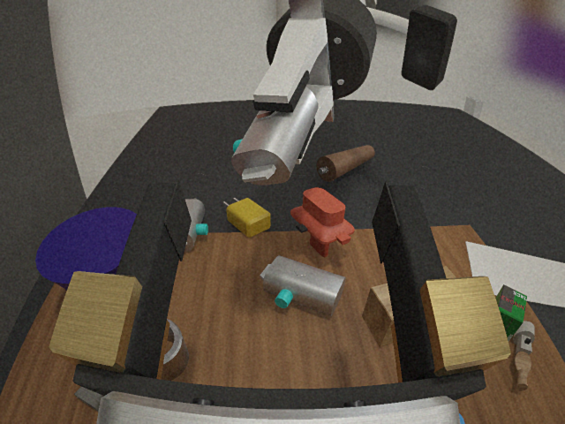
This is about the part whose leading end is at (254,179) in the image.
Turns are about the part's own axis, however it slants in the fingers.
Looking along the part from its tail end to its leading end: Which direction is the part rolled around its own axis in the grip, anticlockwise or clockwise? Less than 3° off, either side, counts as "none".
clockwise
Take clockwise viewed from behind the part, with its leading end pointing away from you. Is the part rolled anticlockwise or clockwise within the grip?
clockwise
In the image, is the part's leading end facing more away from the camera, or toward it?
toward
